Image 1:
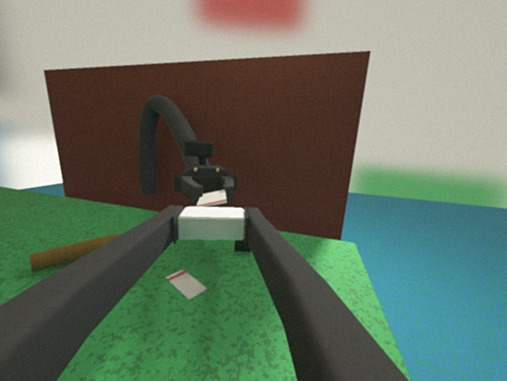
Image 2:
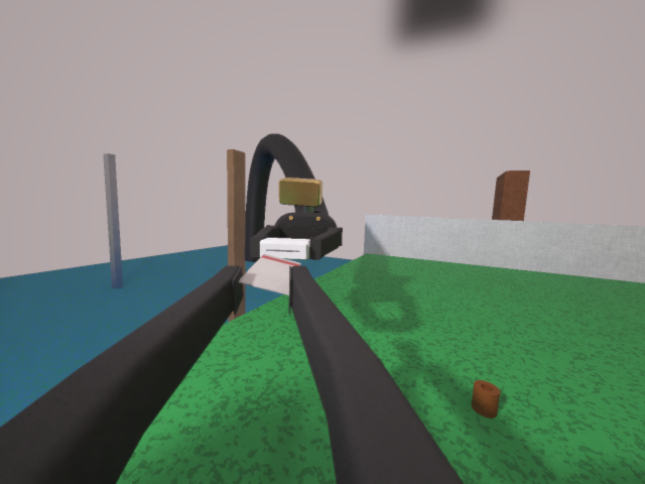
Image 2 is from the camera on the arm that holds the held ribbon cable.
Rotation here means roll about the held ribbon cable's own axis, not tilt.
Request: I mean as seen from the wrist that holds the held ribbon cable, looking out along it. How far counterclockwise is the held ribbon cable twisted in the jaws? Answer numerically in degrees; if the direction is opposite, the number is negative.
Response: -13
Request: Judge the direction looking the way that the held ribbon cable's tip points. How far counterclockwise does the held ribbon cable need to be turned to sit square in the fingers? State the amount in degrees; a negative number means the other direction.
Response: 13
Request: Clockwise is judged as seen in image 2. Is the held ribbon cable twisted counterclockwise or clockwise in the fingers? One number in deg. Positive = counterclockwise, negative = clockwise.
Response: -13
